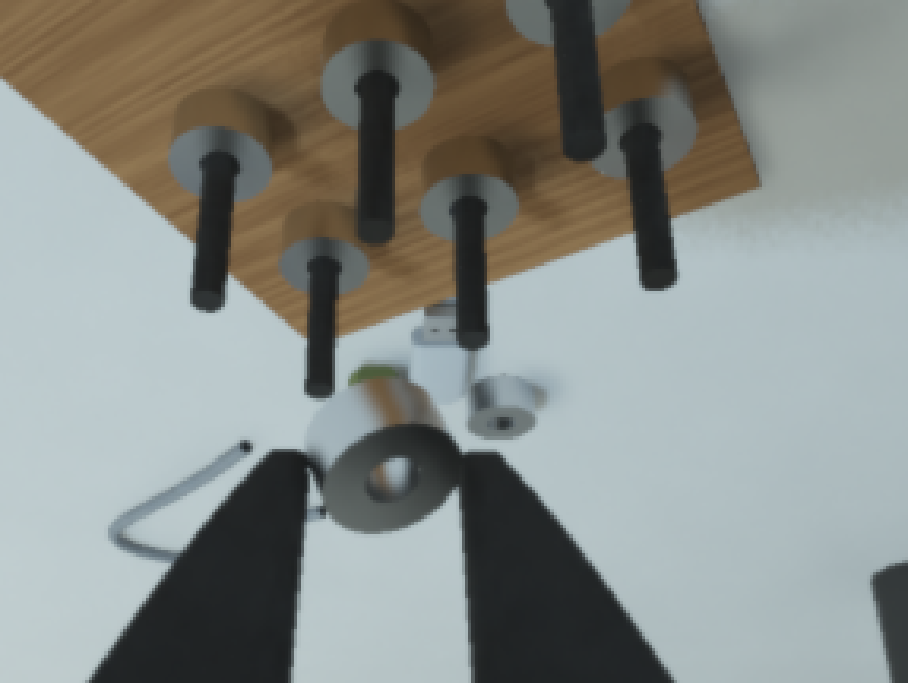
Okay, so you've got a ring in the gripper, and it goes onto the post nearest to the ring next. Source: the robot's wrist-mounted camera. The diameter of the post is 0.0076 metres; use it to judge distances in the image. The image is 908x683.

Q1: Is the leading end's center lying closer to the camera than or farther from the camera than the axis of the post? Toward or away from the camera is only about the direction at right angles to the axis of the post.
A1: Closer
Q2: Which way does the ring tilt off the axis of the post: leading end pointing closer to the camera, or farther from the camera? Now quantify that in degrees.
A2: 20° farther
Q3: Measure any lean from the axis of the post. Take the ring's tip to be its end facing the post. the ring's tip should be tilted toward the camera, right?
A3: yes
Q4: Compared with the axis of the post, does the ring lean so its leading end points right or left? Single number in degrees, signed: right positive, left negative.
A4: -17
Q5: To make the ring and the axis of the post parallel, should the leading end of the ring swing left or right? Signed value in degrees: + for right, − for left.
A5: 17
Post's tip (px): (375, 232)
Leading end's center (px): (371, 434)
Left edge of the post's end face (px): (355, 232)
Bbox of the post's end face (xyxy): [355, 219, 394, 245]
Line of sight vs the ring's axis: 44°
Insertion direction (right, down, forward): [0.02, -0.91, 0.41]
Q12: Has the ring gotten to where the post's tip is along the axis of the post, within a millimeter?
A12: No
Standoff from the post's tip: 0.0469 m
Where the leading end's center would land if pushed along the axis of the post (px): (374, 214)
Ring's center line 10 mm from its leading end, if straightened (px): (370, 487)
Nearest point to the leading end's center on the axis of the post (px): (372, 448)
